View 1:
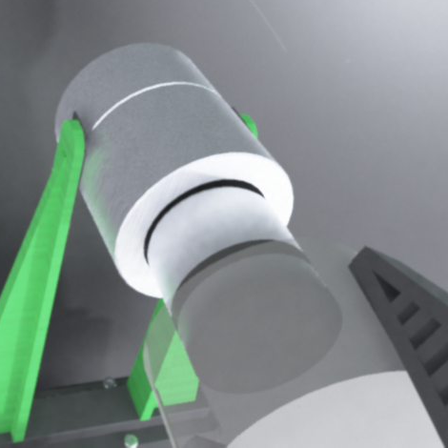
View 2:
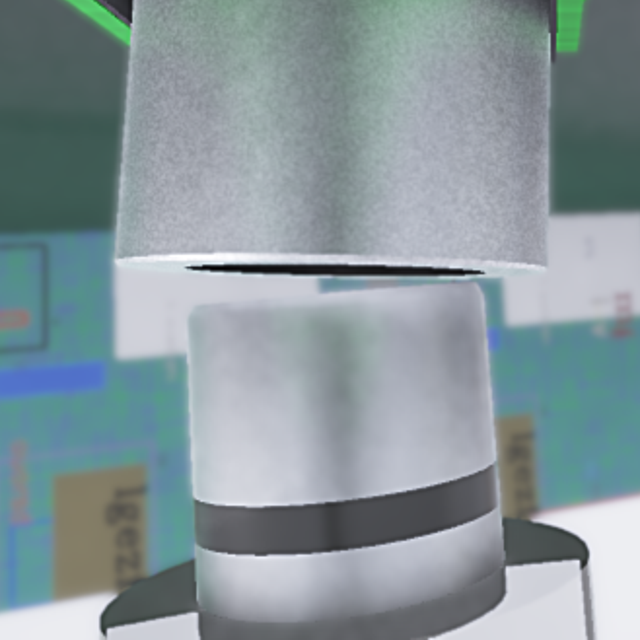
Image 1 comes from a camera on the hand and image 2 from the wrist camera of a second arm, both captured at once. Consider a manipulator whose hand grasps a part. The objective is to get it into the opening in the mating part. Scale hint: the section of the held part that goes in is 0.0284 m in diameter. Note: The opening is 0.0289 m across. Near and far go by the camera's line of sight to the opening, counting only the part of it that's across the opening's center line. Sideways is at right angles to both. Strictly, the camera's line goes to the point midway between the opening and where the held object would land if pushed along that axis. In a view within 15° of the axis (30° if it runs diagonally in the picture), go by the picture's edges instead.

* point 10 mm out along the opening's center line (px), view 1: [227, 264]
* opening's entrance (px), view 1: [206, 232]
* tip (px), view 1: [210, 238]
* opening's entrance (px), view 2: [339, 271]
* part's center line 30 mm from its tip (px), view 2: [357, 612]
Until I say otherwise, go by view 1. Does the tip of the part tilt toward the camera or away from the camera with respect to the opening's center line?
away
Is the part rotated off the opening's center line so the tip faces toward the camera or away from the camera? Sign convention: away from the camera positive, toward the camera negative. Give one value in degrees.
5
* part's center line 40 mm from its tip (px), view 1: [294, 392]
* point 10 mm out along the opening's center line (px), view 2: [335, 375]
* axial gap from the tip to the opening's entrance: 2 mm
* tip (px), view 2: [338, 292]
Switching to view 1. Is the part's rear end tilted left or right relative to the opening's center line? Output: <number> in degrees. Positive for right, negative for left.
-3
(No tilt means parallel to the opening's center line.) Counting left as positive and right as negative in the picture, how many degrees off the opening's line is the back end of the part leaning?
3°
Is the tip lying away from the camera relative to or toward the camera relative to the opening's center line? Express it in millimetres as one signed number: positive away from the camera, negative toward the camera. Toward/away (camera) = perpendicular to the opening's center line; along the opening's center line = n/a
0
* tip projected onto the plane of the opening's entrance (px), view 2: [339, 271]
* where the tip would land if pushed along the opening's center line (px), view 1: [206, 232]
